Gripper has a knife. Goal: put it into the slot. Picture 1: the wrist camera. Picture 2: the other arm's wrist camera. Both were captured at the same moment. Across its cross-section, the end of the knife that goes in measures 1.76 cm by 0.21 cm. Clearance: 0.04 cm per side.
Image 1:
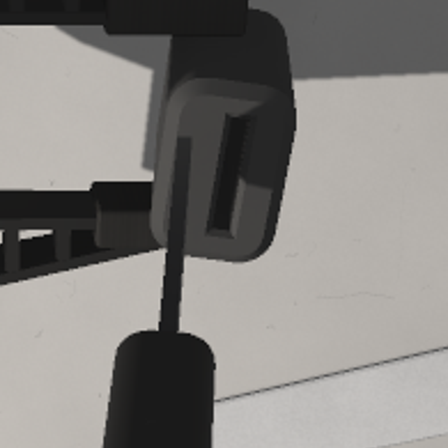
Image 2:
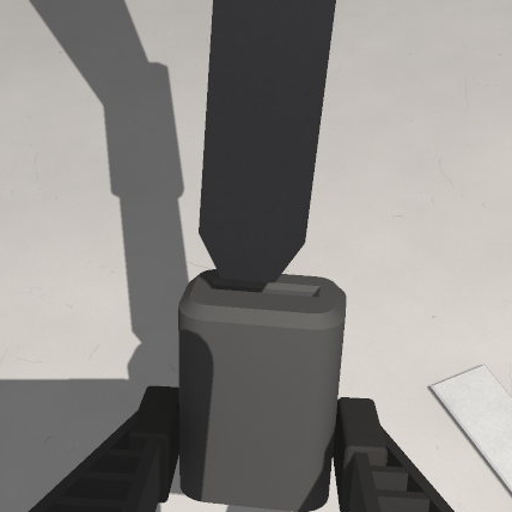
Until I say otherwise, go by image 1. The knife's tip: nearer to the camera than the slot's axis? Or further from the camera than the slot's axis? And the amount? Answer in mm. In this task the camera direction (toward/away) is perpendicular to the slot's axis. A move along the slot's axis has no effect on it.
3.1 mm nearer
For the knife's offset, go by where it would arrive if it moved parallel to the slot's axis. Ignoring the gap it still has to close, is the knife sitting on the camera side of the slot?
Yes
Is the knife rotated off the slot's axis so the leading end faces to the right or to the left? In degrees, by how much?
1° right
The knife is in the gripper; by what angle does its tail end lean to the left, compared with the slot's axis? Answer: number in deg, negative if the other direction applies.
1
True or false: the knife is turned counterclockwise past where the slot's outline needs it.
True
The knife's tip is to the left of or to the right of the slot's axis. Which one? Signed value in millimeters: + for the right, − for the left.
-7.2
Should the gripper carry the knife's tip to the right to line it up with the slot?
Yes
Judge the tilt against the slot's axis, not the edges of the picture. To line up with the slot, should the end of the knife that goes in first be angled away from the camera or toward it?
away
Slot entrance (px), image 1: (230, 177)
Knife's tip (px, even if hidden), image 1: (183, 169)
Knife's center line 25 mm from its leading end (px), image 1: (176, 246)
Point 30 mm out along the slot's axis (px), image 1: (233, 259)
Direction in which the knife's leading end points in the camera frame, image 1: [0.07, -0.57, 0.82]
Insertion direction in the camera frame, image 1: [0.05, -0.53, 0.85]
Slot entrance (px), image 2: (263, 287)
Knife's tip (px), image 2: (247, 279)
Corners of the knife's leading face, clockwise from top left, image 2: (221, 275), (274, 280), (274, 283), (221, 278)
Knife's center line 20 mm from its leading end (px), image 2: (258, 165)
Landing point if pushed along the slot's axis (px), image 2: (247, 304)
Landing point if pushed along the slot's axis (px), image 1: (183, 158)
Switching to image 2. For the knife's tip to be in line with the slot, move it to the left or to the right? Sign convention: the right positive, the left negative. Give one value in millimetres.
2.7
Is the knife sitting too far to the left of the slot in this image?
Yes
